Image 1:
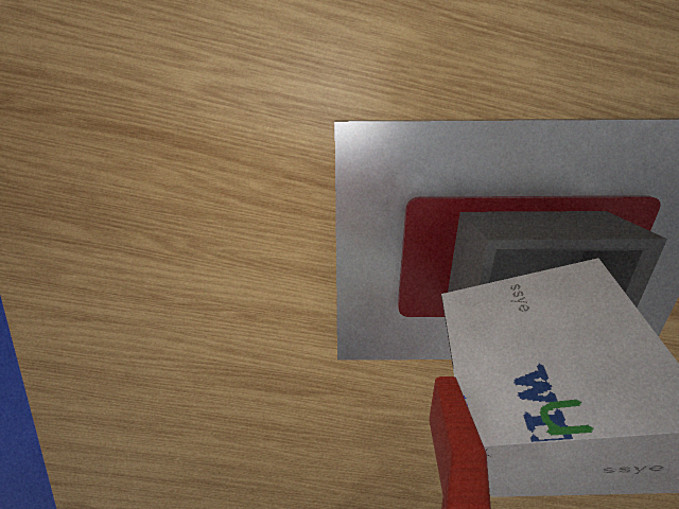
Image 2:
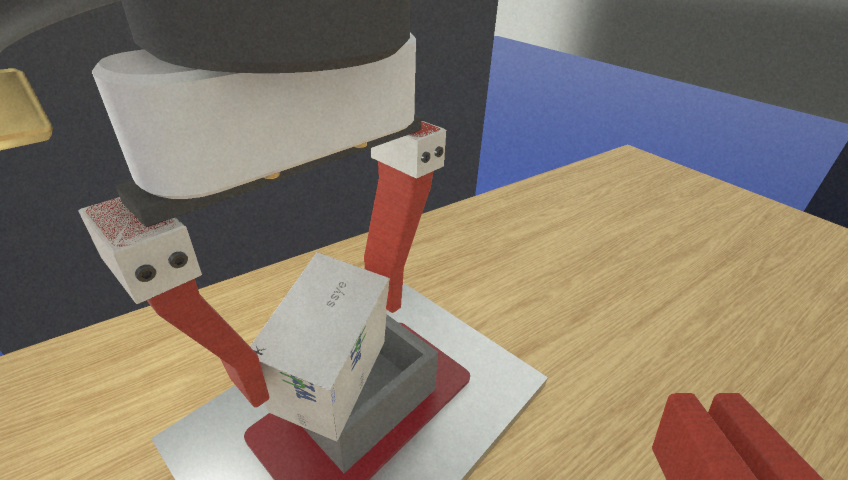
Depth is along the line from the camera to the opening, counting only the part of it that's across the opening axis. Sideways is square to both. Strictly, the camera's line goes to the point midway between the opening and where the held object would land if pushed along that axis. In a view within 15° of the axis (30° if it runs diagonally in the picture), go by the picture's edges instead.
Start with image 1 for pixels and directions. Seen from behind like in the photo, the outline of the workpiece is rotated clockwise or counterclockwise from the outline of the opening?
counterclockwise
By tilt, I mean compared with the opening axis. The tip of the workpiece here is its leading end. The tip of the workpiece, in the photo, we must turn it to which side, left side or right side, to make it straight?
left
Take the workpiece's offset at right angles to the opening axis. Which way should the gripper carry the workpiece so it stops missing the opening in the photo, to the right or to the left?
It should carry it to the right.
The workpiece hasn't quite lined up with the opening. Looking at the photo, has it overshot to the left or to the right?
It has overshot to the left.
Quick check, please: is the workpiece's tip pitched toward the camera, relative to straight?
Yes
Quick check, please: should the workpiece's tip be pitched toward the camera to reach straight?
No
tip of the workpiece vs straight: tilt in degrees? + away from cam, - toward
-3°
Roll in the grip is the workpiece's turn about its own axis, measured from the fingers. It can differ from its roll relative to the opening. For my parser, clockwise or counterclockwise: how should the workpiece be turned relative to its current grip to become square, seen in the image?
clockwise
